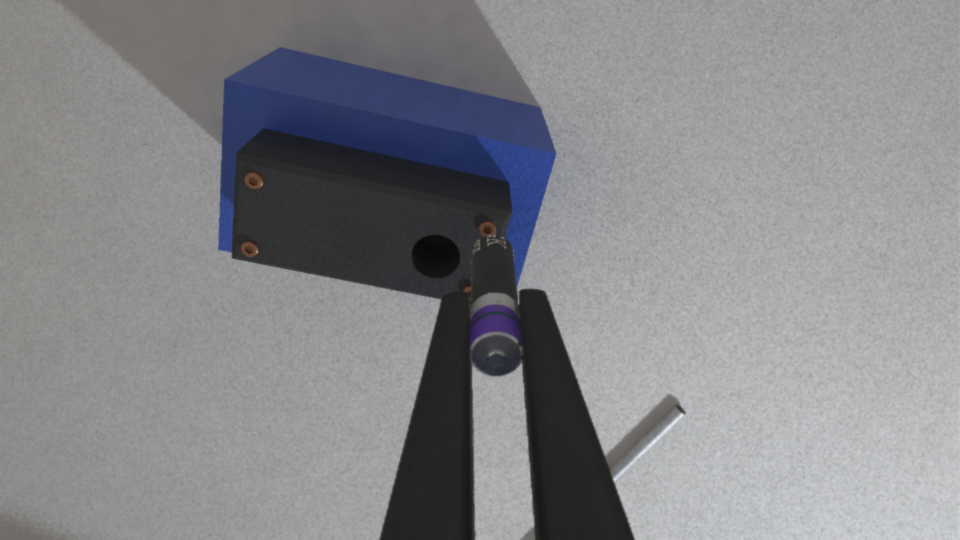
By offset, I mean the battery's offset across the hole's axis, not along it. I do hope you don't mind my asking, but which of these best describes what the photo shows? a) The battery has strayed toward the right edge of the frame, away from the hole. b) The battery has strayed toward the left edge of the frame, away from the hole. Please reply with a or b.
a
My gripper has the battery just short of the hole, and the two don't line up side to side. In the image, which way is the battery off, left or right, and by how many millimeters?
Right, 14.9 mm
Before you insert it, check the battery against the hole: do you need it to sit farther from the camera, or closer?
Farther
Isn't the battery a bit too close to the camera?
Yes
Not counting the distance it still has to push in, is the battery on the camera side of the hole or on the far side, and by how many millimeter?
On the camera side, 7.5 mm.
